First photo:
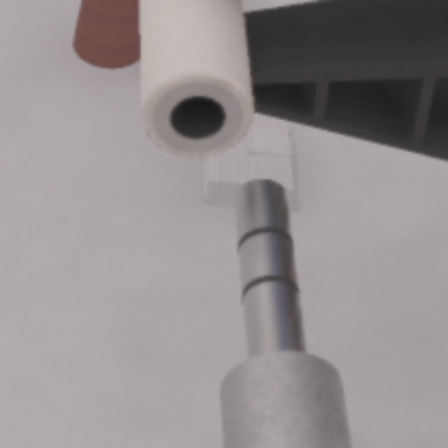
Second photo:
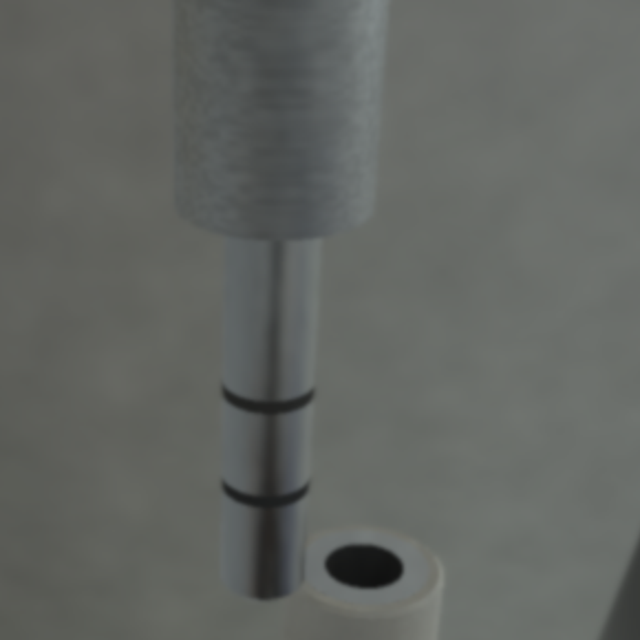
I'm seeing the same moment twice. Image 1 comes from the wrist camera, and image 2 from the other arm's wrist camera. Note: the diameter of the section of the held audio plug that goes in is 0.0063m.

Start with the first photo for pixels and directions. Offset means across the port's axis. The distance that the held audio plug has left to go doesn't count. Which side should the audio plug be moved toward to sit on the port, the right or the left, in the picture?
left

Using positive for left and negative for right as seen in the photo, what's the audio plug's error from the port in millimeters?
-6.5 mm
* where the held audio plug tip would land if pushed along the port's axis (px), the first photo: [257, 172]
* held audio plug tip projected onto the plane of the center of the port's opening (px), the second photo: [261, 622]
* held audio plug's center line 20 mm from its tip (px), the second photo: [269, 346]
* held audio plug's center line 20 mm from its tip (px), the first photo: [273, 318]
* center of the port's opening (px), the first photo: [197, 117]
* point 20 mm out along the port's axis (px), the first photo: [205, 239]
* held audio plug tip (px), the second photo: [262, 585]
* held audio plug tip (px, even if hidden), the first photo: [259, 192]

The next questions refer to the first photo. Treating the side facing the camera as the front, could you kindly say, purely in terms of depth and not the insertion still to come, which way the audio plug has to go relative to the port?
Toward the front
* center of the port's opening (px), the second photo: [364, 566]
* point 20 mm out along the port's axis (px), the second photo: [381, 346]
